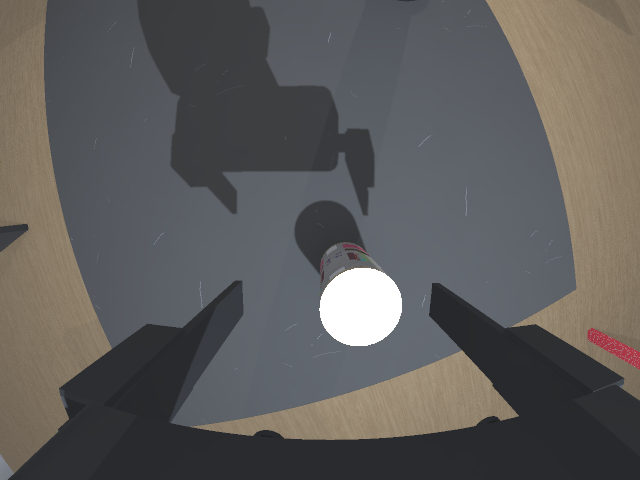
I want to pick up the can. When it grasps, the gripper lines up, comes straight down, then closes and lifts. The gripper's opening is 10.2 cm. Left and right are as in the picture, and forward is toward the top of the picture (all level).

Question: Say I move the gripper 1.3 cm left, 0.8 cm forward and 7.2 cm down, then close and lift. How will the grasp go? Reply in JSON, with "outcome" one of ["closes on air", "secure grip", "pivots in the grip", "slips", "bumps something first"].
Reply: {"outcome": "bumps something first"}

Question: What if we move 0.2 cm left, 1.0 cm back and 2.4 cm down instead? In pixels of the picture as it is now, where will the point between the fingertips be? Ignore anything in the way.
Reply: (333, 304)

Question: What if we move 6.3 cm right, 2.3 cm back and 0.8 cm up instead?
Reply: (451, 340)

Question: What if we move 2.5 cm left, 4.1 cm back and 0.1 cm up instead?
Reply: (293, 368)

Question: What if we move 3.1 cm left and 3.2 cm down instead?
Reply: (286, 284)
